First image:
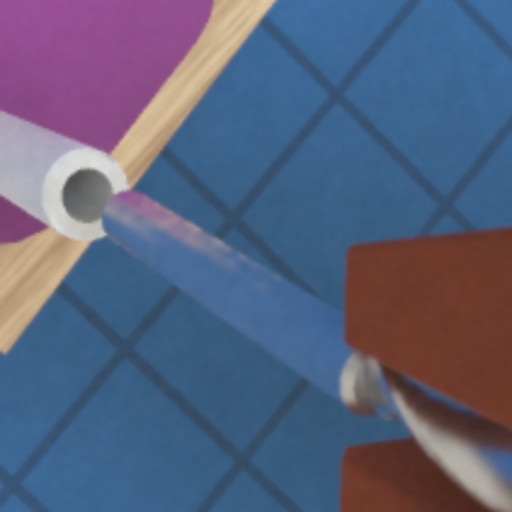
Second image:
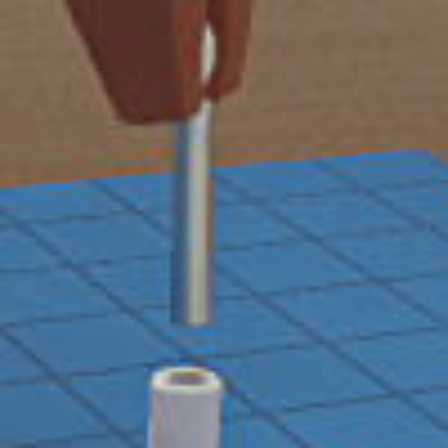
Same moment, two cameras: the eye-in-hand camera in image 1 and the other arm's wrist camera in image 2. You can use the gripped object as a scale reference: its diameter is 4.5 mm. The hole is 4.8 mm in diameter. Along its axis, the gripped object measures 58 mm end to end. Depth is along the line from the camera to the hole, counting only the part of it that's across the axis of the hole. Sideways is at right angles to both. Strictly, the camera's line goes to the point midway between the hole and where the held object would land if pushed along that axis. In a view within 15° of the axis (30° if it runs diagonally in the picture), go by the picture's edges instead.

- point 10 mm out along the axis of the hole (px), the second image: (190, 296)
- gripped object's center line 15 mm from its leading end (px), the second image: (191, 195)
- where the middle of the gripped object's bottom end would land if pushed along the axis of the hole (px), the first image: (87, 196)
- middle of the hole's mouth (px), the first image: (87, 195)
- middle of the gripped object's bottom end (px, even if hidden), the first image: (123, 214)

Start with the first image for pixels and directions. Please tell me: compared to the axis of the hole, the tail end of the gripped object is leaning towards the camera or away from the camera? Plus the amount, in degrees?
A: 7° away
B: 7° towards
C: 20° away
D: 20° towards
A

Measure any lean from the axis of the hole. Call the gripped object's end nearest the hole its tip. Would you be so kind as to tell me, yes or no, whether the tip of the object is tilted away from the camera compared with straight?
No
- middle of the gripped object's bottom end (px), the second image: (189, 324)
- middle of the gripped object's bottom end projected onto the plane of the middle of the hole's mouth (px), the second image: (186, 378)
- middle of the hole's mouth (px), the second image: (186, 378)

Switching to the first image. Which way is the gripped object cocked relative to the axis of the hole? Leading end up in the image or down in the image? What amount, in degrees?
4° up

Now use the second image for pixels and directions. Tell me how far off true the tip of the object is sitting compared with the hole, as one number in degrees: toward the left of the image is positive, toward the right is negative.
-2°

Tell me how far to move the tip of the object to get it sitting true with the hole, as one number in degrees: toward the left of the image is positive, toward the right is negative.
2°
